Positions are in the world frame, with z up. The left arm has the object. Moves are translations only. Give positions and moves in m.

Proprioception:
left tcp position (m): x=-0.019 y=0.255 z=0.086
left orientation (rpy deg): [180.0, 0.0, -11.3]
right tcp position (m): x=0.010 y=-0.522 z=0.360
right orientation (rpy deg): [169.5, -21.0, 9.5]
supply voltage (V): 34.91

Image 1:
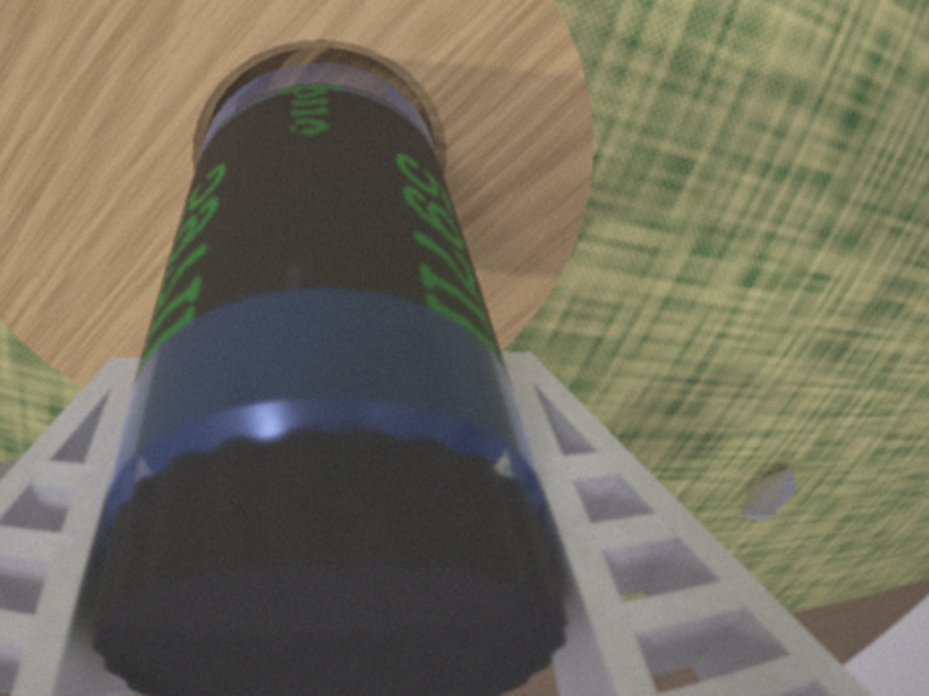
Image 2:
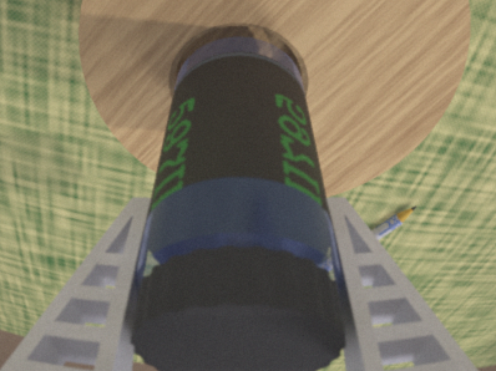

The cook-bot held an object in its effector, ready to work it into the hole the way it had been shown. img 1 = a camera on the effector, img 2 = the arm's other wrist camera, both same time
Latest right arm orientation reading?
[169.5, -21.0, 9.5]
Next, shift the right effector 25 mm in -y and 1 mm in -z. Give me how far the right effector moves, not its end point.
x=0.000 y=-0.025 z=-0.001
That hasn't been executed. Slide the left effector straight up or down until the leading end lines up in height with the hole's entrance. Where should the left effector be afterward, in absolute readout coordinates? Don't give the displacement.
x=-0.019 y=0.255 z=0.083
